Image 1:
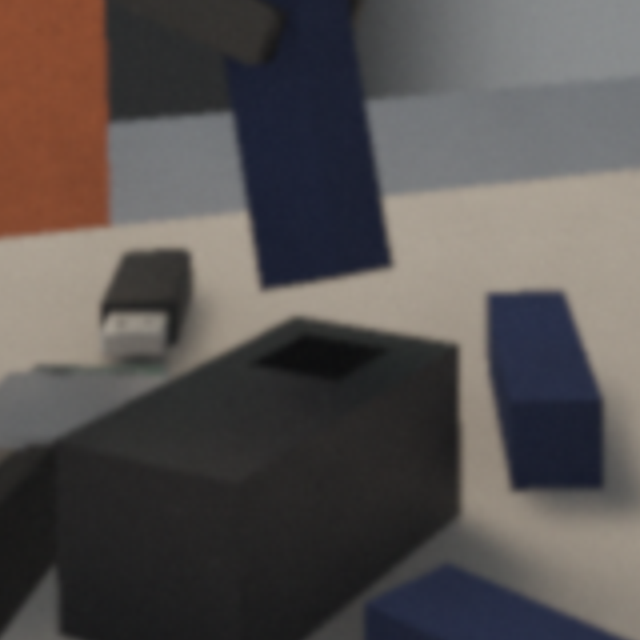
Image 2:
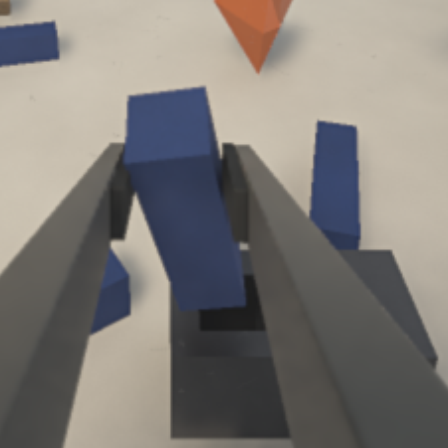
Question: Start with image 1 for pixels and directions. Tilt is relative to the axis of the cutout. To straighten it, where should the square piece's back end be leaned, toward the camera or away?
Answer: It should be leaned toward the camera.
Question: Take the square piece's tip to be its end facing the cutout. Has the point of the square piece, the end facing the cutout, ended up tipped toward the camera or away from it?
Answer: Toward the camera
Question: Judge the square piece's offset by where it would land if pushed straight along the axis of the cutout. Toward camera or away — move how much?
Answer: 5.4 mm toward the camera.
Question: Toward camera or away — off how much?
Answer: 5.4 mm away from the camera.
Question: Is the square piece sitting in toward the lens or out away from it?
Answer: out
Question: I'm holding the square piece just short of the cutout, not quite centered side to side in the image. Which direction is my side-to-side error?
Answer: Rightward.
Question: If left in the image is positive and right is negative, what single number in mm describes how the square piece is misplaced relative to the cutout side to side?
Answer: -1.4 mm
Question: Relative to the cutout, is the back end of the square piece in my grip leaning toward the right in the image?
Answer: No
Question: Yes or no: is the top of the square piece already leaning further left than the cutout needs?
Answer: yes
